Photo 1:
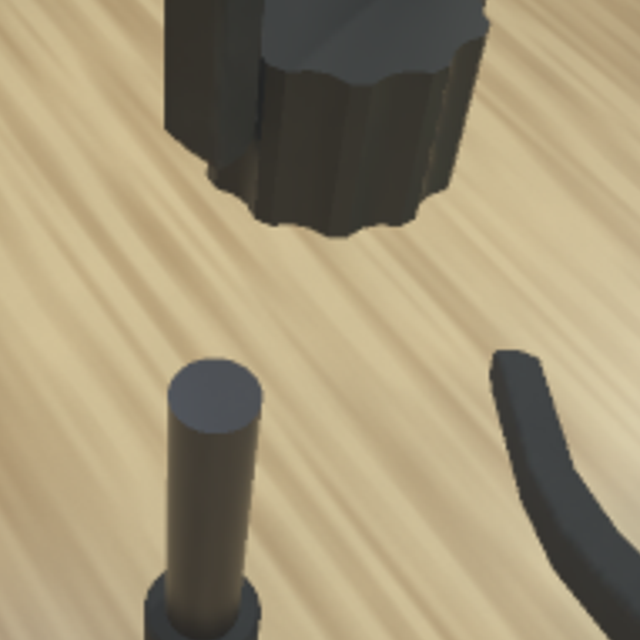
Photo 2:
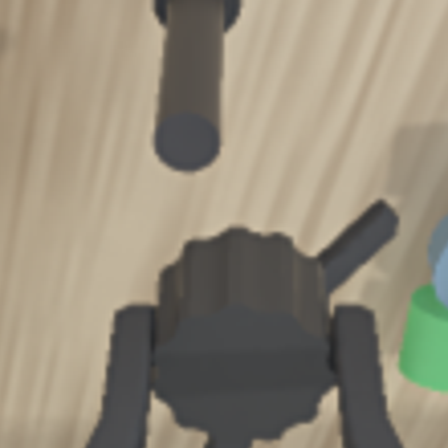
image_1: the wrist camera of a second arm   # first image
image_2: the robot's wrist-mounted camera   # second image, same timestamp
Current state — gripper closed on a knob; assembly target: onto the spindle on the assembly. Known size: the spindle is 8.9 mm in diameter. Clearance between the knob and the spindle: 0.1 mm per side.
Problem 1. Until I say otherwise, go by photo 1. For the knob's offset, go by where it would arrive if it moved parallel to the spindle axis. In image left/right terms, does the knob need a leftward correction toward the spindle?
Yes
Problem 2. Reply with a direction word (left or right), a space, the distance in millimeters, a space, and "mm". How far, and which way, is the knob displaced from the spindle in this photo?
right 7 mm
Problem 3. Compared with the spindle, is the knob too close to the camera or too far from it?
Too far
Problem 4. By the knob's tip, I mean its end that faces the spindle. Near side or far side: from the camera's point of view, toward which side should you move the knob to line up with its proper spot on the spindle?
Near side
